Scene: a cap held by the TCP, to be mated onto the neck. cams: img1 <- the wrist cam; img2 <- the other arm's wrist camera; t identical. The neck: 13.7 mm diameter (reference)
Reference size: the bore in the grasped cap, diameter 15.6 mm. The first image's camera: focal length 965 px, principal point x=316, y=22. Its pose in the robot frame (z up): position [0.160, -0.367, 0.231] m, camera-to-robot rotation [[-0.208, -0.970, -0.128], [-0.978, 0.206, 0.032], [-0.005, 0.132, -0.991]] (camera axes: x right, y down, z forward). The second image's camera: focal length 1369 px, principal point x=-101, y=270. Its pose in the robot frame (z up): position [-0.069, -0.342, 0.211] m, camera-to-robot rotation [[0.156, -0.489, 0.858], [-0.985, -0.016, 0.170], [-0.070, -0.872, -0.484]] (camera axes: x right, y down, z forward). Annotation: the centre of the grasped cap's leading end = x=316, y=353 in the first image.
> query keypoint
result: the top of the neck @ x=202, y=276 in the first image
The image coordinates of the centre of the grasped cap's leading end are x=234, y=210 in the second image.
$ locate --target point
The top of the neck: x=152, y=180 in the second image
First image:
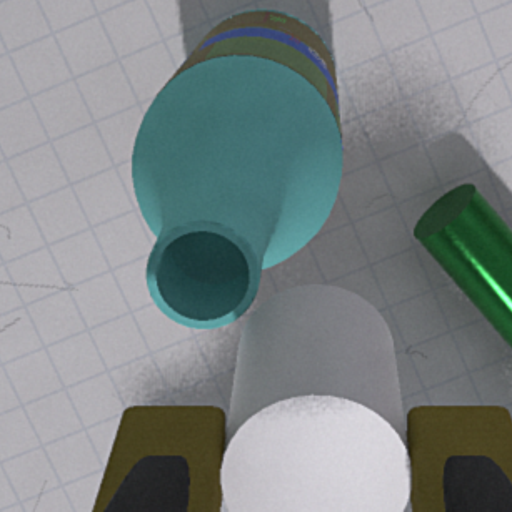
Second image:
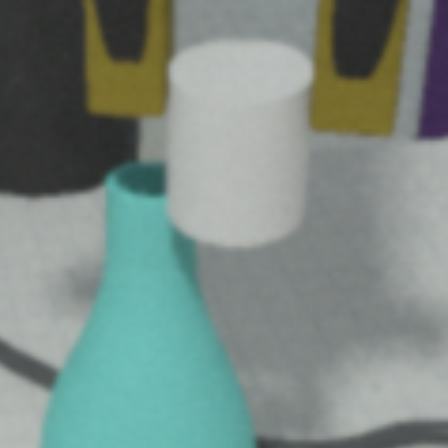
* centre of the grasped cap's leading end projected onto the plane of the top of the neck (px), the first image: x=316, y=349
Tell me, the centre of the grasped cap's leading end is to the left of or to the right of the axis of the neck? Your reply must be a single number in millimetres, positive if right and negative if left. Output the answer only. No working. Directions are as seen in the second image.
11.8
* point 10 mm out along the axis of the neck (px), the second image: x=153, y=117
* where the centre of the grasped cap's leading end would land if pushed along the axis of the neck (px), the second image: x=234, y=217
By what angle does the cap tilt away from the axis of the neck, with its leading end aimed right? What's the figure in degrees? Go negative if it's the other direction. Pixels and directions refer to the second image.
1
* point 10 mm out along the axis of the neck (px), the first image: x=191, y=312
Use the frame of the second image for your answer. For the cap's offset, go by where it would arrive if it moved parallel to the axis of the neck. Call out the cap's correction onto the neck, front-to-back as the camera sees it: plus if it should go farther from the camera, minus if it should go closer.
+11.4 mm
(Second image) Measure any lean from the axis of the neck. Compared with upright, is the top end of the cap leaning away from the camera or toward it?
toward
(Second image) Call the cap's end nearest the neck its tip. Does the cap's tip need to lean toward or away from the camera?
It needs to lean toward the camera.
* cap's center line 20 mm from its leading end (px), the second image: x=240, y=81
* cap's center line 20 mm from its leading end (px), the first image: x=316, y=467
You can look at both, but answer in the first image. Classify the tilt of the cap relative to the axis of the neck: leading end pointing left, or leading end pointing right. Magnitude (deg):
left, 1°
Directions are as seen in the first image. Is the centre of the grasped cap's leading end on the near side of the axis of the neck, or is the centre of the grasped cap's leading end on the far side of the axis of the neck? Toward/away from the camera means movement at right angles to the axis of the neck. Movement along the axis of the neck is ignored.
far side
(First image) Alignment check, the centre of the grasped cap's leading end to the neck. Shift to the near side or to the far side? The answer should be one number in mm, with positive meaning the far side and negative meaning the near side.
-7.2
